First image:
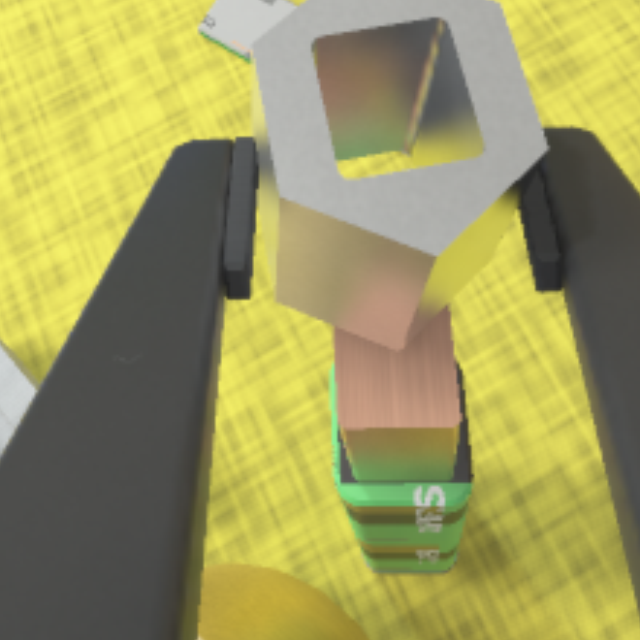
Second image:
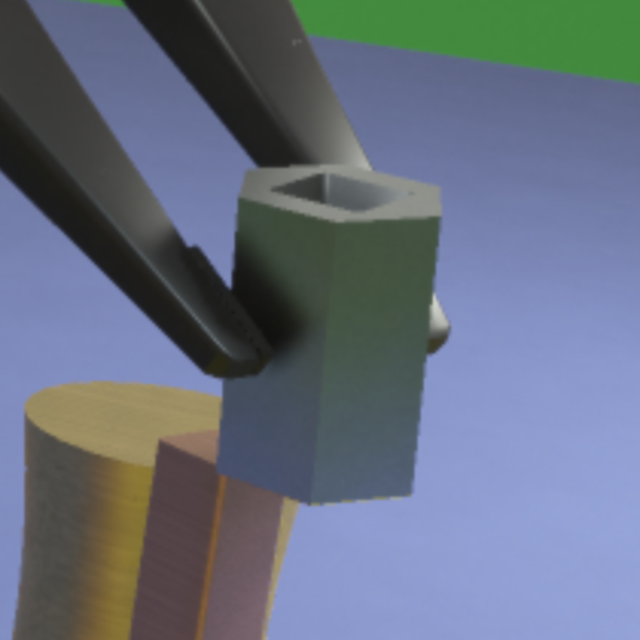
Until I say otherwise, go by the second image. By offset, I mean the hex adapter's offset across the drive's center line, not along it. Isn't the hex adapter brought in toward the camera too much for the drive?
Yes
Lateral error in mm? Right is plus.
12 mm
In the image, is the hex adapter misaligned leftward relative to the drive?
No
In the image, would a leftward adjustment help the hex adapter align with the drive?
Yes
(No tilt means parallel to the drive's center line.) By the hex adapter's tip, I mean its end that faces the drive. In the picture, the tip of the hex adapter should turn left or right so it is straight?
left
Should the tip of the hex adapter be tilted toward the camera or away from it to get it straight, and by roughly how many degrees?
Toward the camera, 5°
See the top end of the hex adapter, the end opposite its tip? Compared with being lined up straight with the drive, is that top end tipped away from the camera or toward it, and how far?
Toward the camera, 5 degrees.
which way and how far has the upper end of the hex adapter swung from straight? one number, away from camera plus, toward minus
-5°
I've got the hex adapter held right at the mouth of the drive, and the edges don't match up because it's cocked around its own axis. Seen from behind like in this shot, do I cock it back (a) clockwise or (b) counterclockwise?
a
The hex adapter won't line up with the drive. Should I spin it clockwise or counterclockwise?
Spin it 10° clockwise.
